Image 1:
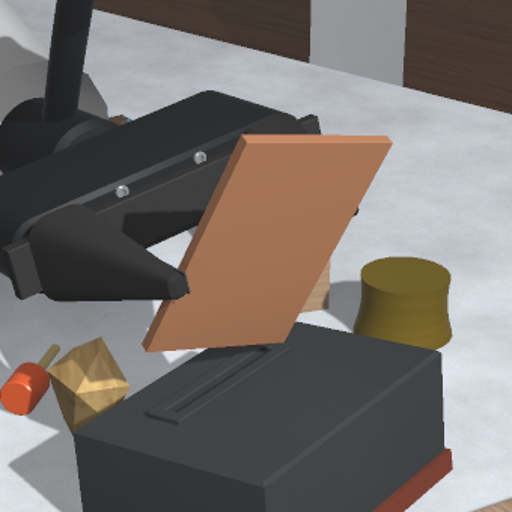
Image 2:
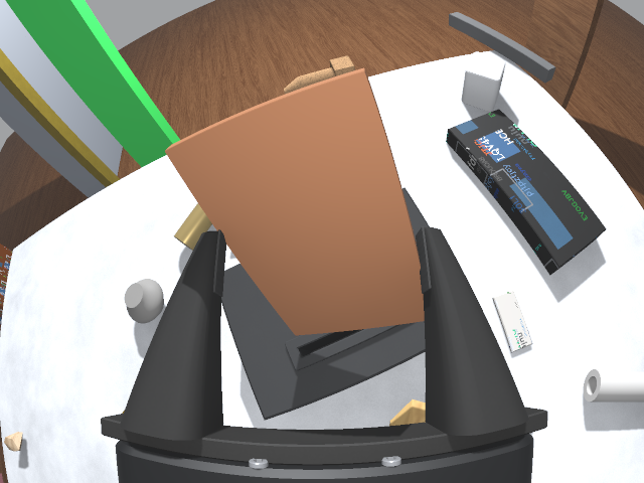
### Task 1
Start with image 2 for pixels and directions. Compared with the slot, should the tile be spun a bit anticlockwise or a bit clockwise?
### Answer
anticlockwise

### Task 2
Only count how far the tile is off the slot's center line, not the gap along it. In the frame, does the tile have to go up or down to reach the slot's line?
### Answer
It has to go up in the frame.

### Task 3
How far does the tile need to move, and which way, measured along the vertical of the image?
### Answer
1 mm toward the top

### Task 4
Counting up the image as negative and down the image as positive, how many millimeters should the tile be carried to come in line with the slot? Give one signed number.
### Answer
-1 mm

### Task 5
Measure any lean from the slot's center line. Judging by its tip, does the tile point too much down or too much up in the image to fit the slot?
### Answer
down

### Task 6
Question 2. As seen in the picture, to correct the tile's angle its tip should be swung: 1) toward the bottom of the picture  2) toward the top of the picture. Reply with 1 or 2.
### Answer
2

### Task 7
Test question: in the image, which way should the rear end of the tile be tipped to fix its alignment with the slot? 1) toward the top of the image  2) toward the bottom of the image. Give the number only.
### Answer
2

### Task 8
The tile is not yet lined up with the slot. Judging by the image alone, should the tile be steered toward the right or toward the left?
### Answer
Toward the left

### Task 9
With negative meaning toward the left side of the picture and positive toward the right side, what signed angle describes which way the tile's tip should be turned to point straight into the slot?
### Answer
-13°

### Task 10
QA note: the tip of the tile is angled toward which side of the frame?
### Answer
Right

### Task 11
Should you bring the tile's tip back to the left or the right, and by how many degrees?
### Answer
The left, 13°
